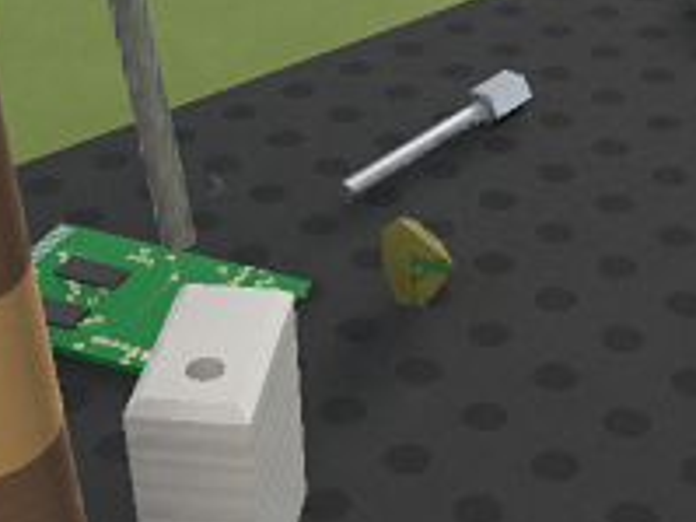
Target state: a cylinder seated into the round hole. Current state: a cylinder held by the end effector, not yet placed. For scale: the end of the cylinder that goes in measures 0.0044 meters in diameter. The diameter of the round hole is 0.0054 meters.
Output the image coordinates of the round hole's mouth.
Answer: [205, 369]
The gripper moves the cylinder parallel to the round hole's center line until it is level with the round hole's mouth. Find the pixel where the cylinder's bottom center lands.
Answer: [193, 376]
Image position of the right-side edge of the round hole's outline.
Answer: [225, 366]
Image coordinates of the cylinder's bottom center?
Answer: [178, 242]
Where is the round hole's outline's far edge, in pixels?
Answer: [204, 357]
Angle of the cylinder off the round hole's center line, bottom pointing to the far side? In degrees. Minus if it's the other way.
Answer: -2
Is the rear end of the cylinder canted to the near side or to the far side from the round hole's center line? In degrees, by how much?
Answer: 2° to the far side
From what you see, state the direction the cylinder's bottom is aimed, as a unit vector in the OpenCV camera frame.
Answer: [0.11, 0.83, 0.54]
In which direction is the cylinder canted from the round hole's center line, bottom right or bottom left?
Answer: Right
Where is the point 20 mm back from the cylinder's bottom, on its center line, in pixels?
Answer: [148, 98]
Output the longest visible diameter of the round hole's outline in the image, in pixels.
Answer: 40
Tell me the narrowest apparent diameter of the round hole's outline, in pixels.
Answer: 24
